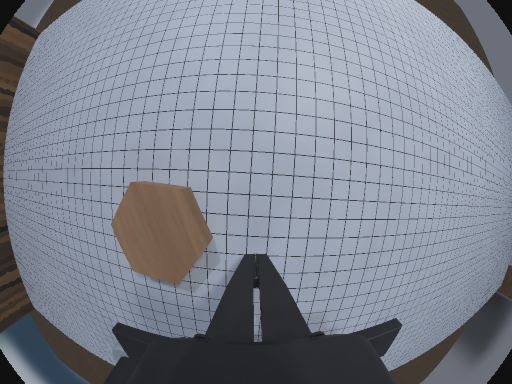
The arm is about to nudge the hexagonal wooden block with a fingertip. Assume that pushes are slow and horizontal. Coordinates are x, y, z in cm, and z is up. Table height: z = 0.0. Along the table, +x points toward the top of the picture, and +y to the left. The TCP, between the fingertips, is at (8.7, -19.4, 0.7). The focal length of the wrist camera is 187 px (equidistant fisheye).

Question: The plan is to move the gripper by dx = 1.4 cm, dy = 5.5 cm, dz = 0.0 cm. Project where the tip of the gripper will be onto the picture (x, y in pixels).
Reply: (185, 238)

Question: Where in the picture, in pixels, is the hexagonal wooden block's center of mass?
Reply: (158, 231)

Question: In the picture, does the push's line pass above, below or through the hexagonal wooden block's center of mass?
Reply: Through it

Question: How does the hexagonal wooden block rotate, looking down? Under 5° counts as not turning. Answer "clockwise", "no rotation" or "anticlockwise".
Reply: no rotation
